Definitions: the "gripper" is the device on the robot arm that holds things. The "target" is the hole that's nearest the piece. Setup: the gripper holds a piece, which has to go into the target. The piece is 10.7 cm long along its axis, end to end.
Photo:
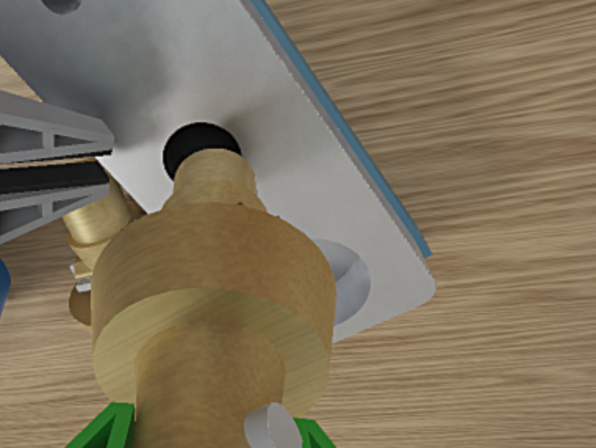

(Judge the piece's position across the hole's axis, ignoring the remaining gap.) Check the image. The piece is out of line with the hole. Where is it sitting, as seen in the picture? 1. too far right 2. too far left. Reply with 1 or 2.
1

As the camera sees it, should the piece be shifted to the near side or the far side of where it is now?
the near side

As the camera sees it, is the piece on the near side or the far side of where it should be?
the far side

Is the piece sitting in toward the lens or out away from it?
out

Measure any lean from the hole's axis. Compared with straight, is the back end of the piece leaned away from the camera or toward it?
Away from the camera

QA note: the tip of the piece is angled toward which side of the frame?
Left

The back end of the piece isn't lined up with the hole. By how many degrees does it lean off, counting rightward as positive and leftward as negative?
+2°

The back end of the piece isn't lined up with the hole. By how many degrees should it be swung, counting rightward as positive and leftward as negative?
-2°
